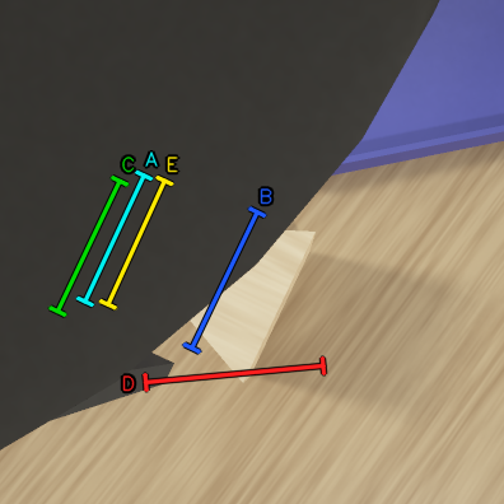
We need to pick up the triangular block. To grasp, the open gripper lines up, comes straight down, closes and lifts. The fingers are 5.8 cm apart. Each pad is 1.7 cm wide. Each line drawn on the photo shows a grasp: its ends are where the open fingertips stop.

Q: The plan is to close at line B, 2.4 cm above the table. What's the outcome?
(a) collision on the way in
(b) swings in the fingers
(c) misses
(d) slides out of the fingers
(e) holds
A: e
